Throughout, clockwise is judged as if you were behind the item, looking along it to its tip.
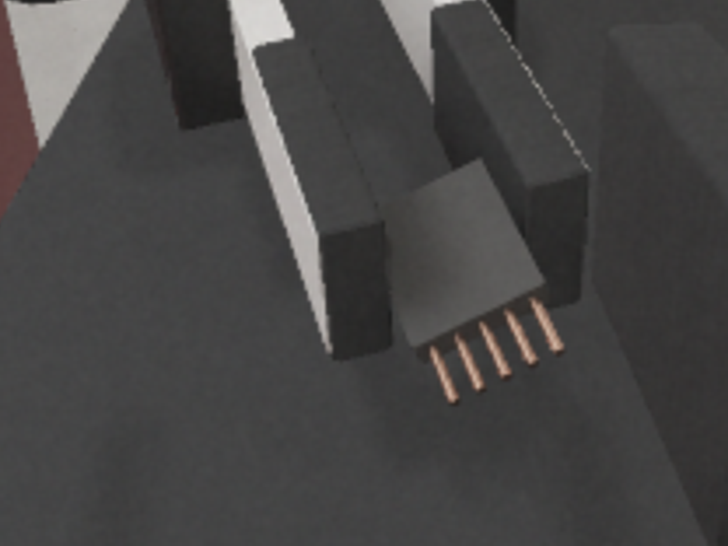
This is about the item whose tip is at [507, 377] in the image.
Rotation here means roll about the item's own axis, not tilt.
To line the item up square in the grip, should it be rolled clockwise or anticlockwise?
anticlockwise
